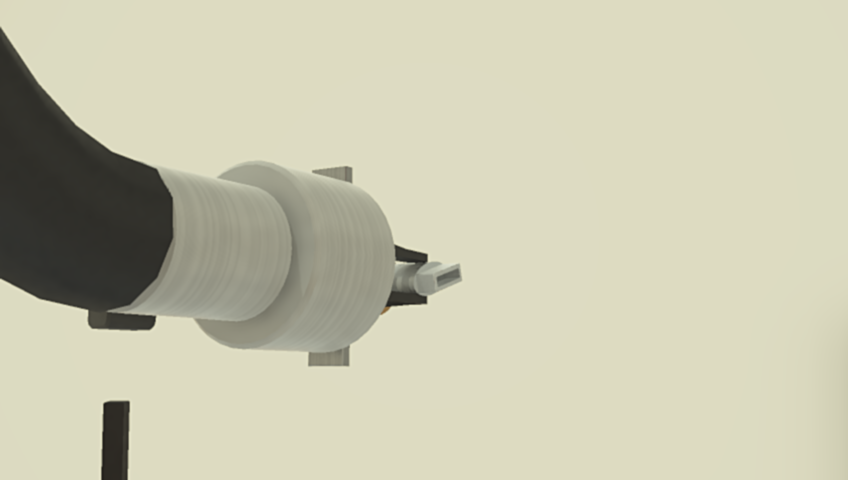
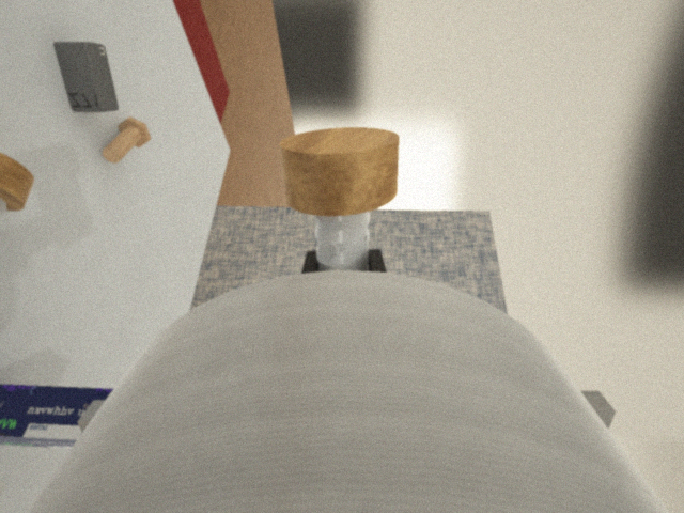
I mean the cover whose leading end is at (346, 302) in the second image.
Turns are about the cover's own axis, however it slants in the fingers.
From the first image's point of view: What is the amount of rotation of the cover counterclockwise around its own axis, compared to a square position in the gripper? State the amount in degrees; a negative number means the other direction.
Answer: 16
